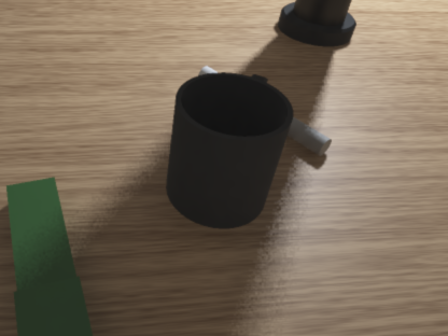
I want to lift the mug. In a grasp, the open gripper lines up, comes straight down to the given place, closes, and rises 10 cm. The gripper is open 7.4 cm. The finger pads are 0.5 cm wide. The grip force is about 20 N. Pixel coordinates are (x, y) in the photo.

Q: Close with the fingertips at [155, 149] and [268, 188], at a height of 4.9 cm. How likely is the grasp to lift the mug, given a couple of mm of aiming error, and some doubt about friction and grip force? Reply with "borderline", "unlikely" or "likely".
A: unlikely
